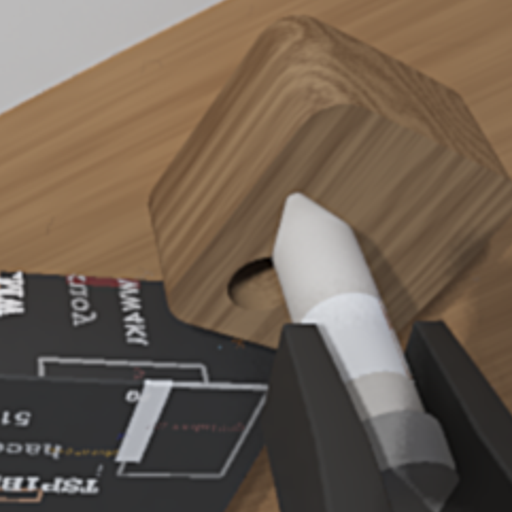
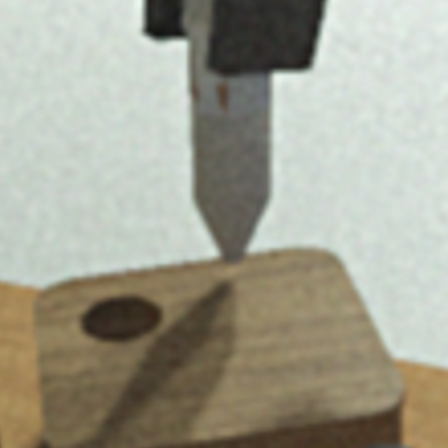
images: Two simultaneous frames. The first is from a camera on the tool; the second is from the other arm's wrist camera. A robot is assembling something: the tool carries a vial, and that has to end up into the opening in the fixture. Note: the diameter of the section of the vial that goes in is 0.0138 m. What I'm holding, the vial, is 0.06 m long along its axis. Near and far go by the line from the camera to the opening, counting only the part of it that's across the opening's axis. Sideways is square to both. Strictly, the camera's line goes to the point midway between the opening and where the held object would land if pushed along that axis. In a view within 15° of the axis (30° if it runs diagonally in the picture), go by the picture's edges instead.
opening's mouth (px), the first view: (265, 284)
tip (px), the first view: (295, 201)
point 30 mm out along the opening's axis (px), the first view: (301, 414)
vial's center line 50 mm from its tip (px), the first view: (379, 438)
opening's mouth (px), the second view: (121, 318)
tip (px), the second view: (232, 261)
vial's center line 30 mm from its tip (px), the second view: (230, 98)
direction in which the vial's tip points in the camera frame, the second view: [0.04, 0.83, 0.56]
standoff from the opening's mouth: 3 mm
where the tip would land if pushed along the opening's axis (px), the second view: (233, 274)
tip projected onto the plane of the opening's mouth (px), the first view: (291, 190)

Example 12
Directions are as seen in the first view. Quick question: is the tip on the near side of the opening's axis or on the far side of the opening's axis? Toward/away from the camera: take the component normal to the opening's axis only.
near side

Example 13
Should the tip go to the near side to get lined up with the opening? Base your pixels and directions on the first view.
no

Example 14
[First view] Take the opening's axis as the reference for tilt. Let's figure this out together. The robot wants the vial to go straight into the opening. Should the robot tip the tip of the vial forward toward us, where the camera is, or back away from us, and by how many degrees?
Forward toward us, 4 degrees.

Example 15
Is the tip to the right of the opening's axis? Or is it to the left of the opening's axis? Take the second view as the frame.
right

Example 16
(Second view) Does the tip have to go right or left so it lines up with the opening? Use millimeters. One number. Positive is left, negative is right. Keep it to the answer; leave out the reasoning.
20
